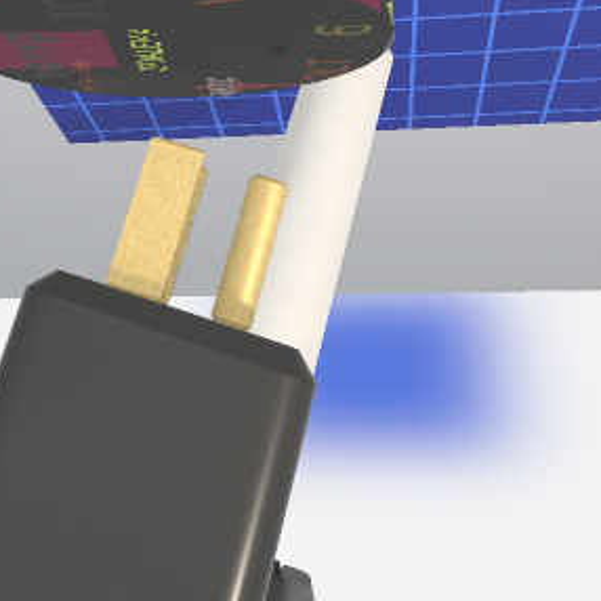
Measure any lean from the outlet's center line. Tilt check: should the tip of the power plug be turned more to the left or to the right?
left

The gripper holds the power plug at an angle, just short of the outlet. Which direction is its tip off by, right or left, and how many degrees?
Right, 17.6 degrees

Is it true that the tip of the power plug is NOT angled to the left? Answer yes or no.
yes
